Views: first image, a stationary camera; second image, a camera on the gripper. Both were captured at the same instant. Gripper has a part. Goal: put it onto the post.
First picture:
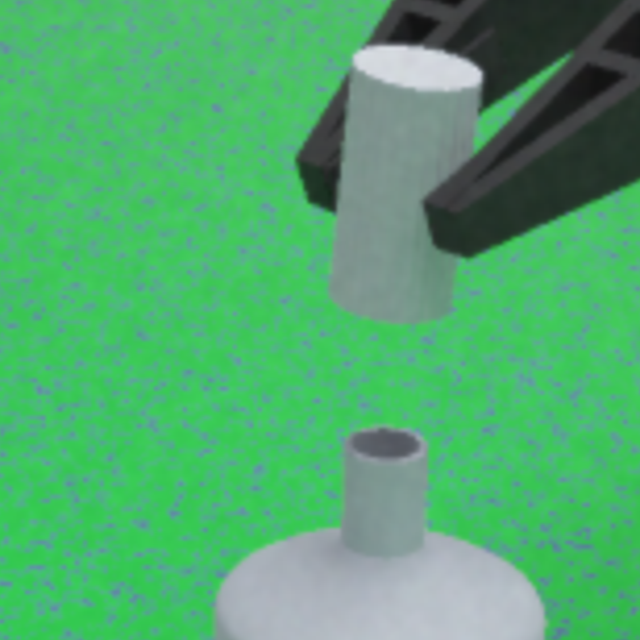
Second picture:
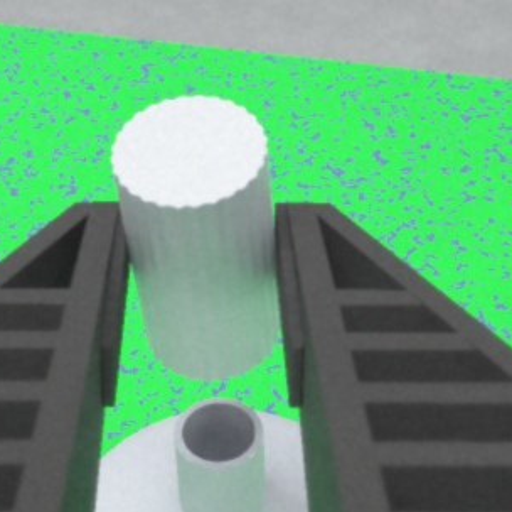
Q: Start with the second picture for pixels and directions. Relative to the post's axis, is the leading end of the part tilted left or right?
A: Right

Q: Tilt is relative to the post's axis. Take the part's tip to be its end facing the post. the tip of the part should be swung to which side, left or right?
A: left

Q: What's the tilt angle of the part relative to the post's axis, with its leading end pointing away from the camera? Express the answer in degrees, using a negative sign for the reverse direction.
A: 4

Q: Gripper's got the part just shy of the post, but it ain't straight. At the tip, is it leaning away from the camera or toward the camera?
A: Away

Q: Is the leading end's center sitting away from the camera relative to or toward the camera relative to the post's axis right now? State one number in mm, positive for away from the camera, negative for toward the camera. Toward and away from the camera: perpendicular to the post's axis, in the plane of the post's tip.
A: 0.2
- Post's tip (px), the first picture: [386, 443]
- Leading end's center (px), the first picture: [390, 299]
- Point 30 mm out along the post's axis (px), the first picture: [394, 189]
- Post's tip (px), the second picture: [218, 431]
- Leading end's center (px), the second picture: [213, 325]
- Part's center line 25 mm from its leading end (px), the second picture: [189, 154]
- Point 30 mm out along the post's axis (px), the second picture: [209, 240]
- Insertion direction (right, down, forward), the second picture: [0.04, 0.72, 0.70]
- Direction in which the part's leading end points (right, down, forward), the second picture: [0.10, 0.67, 0.74]
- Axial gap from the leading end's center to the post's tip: 17.5 mm
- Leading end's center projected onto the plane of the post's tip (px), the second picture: [218, 430]
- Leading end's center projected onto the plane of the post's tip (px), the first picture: [385, 444]
